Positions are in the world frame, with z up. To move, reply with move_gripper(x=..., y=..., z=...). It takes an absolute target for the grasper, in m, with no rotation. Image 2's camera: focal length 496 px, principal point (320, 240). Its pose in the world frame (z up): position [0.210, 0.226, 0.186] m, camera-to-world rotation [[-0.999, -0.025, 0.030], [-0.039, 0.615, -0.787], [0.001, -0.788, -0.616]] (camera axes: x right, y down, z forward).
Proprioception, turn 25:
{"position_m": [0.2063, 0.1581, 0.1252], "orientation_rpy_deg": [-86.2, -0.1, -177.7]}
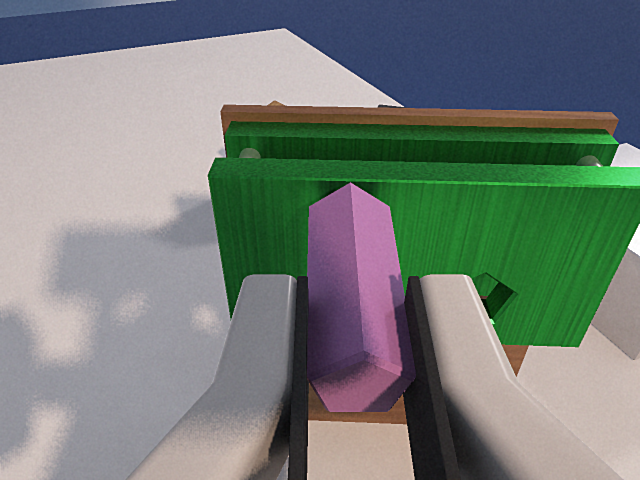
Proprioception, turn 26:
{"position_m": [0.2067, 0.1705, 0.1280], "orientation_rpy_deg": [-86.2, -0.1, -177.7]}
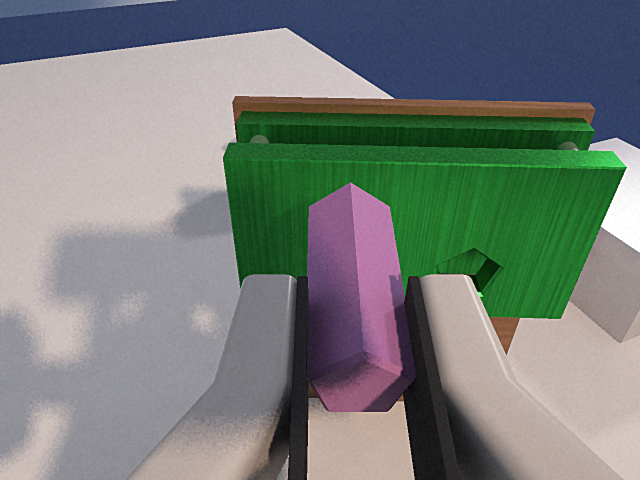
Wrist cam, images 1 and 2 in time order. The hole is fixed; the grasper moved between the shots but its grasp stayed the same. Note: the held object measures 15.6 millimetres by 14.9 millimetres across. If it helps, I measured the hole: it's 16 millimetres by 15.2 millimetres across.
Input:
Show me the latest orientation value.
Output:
[-86.2, -0.1, -177.7]
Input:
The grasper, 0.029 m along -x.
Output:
move_gripper(x=0.1777, y=0.1705, z=0.1280)
